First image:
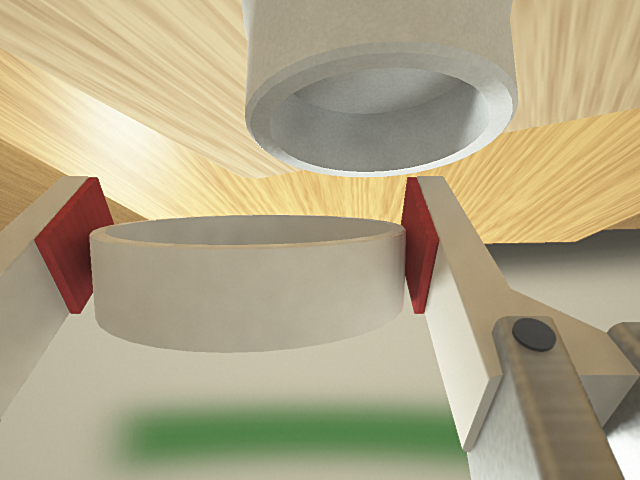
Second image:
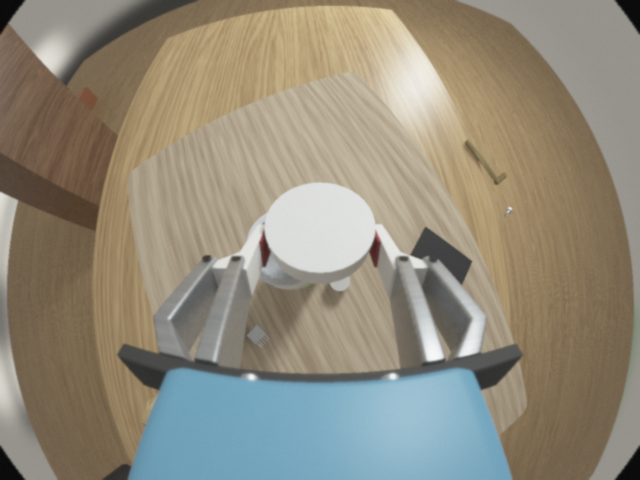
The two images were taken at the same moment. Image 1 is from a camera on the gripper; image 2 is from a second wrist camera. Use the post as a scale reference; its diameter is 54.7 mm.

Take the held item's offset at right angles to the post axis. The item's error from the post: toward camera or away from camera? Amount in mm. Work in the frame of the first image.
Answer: Away from camera, 2.3 mm.

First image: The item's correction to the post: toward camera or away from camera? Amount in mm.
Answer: Toward camera, 2.3 mm.

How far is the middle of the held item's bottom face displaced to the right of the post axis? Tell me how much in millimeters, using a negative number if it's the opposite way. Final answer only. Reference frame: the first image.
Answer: -25.0

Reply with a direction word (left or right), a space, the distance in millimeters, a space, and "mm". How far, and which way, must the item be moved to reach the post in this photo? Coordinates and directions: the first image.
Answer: right 25.0 mm

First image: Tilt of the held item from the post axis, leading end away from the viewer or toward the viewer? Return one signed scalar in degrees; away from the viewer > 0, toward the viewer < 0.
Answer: -20.2

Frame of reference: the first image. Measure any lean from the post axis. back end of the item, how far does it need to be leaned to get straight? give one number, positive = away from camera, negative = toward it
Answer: -20.2°
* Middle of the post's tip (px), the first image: [376, 132]
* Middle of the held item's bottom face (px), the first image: [255, 225]
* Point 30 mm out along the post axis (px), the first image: [380, 274]
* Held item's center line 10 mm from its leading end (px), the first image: [256, 273]
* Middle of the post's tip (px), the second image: [283, 246]
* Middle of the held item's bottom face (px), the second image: [320, 236]
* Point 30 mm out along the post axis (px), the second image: [274, 236]
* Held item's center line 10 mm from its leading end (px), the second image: [320, 226]
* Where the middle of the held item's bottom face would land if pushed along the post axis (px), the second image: [319, 243]
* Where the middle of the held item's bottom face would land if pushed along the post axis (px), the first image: [258, 137]

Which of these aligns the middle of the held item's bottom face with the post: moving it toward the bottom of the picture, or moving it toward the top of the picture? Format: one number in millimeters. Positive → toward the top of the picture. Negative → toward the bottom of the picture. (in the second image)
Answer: -2.2

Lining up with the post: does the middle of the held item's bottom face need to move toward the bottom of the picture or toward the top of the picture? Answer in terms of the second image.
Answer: Down
